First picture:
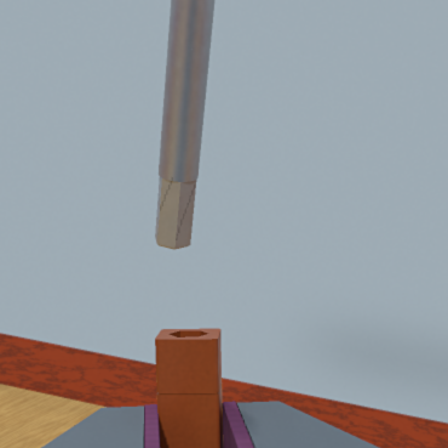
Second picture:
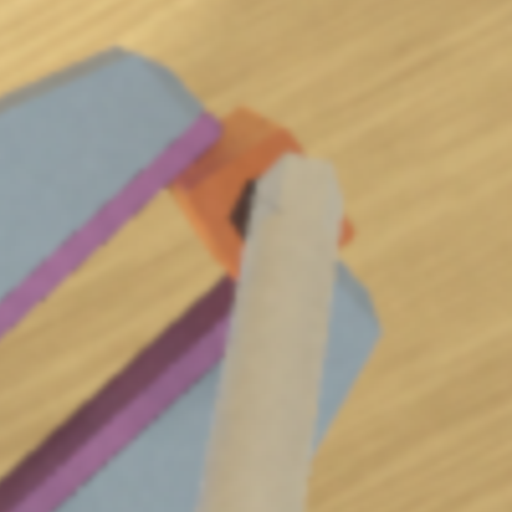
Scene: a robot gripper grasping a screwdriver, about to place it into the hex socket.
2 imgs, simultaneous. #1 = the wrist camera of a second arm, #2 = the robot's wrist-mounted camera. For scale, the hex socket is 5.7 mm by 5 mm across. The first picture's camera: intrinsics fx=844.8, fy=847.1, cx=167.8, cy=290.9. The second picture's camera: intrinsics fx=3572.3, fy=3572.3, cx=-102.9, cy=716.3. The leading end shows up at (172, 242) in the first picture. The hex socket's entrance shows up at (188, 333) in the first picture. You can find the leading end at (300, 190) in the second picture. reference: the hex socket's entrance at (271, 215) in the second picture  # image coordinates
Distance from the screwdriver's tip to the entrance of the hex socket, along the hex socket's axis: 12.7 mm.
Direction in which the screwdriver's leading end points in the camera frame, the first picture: [-0.08, 0.89, 0.45]
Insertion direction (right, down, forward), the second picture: [-0.02, -0.23, 0.97]
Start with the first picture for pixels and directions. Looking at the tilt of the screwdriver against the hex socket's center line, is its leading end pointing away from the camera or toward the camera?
Away
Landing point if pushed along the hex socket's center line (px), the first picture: (175, 331)
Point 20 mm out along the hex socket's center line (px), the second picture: (312, 246)
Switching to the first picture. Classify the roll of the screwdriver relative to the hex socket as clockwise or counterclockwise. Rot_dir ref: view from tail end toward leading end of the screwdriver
Clockwise
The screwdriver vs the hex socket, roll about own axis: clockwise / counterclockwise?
Clockwise
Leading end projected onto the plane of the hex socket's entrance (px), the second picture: (275, 173)
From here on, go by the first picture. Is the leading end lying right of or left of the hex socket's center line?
Left
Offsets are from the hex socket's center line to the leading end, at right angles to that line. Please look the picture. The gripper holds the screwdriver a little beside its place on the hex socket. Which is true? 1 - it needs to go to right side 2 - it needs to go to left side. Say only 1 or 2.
1
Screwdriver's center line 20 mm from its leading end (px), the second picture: (279, 323)
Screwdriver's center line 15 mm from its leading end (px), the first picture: (181, 139)
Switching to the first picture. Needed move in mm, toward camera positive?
1.9 mm
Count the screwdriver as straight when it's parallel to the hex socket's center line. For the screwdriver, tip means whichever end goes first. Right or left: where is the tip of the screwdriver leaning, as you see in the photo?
left
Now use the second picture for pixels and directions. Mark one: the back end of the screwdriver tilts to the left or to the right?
left
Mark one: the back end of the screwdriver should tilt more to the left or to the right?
right
